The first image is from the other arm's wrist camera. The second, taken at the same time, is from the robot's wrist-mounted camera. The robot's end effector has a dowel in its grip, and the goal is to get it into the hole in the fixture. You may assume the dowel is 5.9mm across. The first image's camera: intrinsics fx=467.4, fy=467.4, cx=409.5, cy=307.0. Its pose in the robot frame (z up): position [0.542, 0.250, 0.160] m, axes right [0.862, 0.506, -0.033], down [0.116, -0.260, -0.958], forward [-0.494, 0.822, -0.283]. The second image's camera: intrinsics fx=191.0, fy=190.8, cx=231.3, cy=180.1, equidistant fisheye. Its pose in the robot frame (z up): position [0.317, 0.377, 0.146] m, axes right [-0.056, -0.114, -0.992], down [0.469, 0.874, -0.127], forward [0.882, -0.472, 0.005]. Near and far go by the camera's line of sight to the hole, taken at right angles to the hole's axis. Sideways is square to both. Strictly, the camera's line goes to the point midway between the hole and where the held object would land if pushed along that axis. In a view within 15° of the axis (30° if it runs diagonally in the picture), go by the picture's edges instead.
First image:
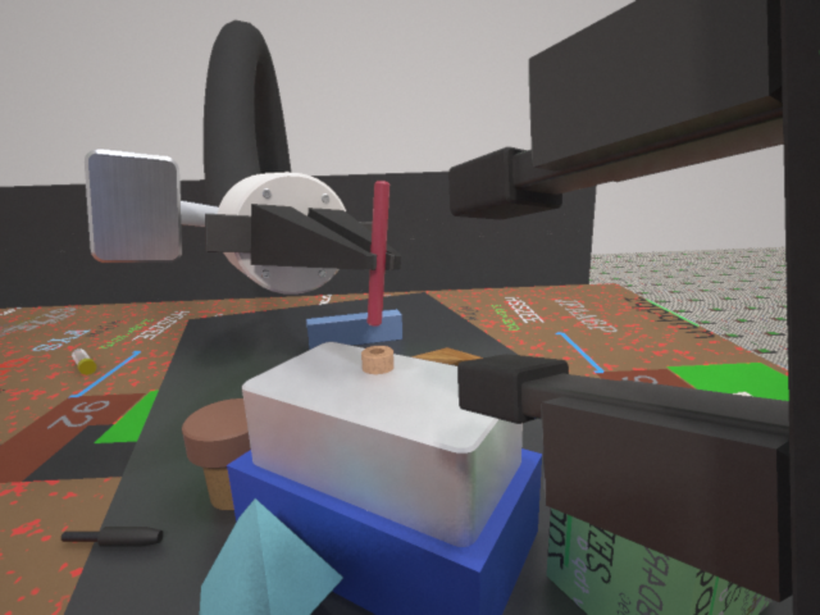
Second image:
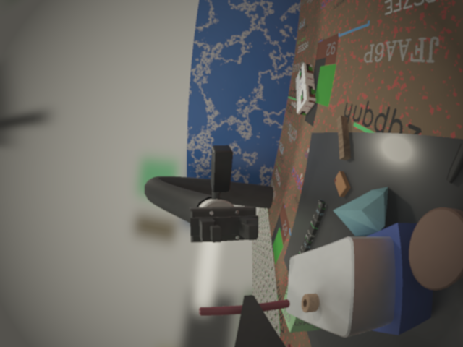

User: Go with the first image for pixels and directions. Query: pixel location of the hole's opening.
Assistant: [377, 351]

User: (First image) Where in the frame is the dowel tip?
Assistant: [374, 325]

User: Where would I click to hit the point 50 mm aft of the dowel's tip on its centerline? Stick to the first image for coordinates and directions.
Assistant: [381, 197]

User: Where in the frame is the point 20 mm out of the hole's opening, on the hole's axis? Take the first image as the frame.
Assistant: [374, 304]

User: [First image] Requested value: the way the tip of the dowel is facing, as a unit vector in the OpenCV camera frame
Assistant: [-0.07, 0.99, 0.14]

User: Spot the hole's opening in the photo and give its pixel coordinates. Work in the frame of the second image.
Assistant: [304, 303]

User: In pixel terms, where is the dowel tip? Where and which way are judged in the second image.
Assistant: [289, 303]

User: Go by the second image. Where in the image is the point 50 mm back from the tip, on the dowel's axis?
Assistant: [208, 311]

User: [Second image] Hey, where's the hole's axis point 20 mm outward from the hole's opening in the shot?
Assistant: [275, 303]

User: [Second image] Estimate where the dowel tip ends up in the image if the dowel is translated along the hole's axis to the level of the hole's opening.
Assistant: [305, 302]

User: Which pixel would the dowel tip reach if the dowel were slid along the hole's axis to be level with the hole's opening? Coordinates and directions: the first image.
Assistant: [375, 351]

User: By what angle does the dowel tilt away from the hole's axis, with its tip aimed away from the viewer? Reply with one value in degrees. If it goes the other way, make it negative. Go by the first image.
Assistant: -8

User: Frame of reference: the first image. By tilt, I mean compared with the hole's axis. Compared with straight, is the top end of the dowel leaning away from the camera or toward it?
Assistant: Away

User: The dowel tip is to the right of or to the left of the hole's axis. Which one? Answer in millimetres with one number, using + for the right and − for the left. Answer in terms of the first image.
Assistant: -0.6
